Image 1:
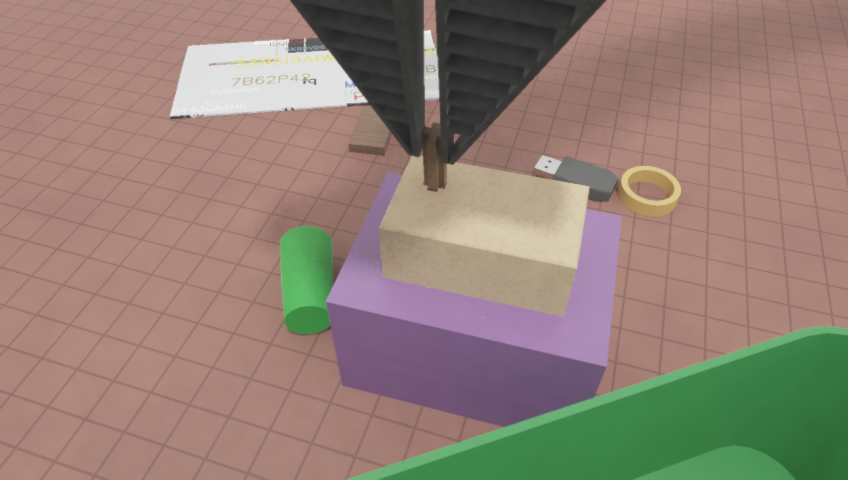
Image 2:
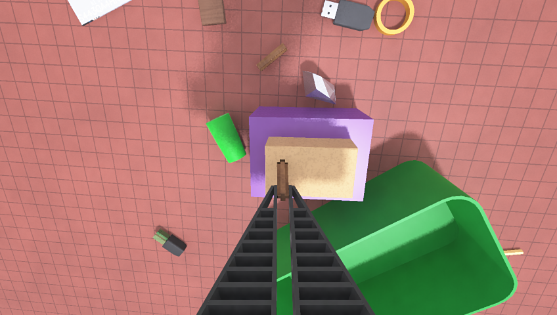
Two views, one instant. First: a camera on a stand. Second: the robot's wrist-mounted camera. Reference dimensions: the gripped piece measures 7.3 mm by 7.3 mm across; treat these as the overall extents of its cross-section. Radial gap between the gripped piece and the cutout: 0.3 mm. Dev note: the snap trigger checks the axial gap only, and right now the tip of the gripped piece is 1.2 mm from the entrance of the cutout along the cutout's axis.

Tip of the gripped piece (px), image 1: (435, 180)
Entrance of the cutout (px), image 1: (434, 183)
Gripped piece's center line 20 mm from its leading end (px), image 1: (434, 150)
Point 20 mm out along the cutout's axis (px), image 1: (435, 137)
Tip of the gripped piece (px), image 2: (282, 165)
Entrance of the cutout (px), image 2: (282, 164)
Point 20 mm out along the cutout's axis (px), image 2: (280, 175)
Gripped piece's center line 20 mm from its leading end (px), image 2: (282, 185)
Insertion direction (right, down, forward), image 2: [0.07, -0.33, 0.94]
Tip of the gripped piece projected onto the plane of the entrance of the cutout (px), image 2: (282, 164)
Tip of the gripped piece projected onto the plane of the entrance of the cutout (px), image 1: (435, 183)

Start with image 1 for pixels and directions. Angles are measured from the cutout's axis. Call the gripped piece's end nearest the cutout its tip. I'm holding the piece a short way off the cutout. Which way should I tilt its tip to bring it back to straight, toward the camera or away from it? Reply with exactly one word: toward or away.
toward

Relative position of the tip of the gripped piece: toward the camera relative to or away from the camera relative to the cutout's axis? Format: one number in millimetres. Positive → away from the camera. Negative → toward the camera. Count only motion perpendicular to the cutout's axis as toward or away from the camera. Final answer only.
0

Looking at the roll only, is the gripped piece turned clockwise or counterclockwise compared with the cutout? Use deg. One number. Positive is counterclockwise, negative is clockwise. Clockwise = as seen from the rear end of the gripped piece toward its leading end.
0

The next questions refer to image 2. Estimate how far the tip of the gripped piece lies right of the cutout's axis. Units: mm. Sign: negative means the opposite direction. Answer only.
0

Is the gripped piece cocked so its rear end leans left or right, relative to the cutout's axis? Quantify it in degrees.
Right, 6°

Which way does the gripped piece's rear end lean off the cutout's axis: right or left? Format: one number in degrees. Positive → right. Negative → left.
6
